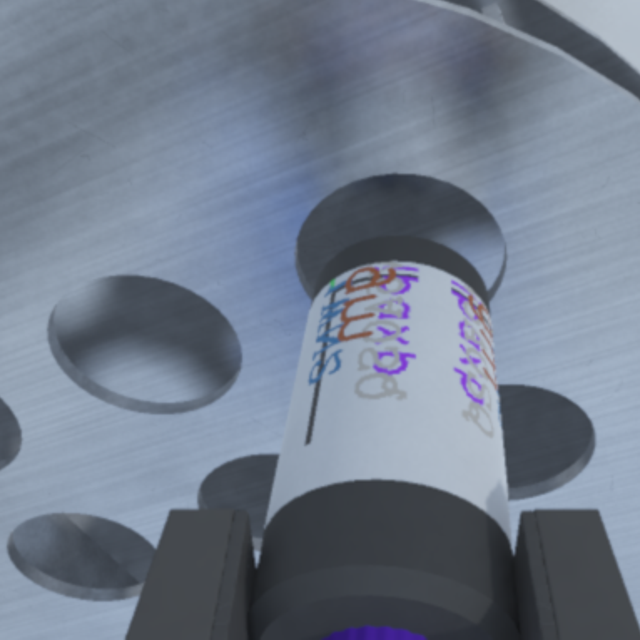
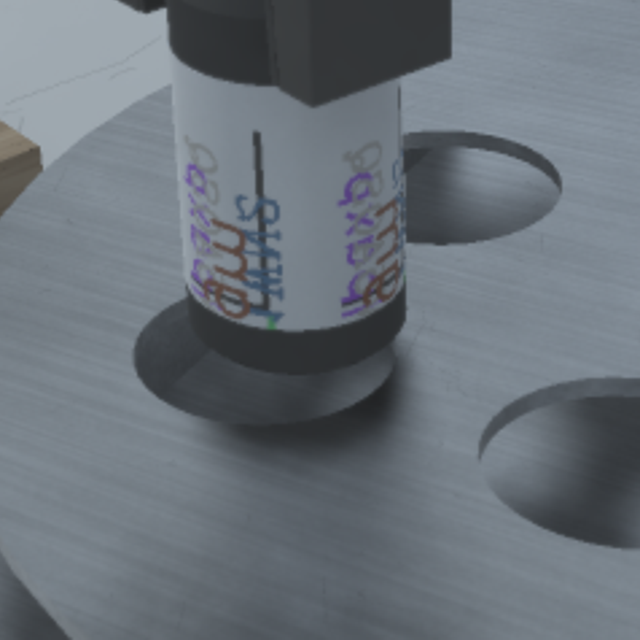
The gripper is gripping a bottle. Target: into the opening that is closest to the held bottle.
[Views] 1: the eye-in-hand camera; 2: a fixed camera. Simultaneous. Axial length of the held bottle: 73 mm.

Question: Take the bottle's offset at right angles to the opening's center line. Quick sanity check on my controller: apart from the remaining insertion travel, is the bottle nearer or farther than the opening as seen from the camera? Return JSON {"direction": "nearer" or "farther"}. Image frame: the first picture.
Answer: {"direction": "farther"}
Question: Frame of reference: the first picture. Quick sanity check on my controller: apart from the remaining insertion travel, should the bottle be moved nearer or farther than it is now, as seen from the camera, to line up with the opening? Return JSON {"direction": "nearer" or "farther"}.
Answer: {"direction": "nearer"}
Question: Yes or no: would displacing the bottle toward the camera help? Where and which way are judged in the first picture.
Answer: Yes
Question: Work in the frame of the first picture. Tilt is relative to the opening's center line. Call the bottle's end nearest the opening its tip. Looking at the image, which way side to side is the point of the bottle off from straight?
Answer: Right
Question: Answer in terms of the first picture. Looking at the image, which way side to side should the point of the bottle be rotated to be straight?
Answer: Left
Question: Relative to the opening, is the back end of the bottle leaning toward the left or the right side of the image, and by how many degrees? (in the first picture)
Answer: Toward the left side, 2 degrees
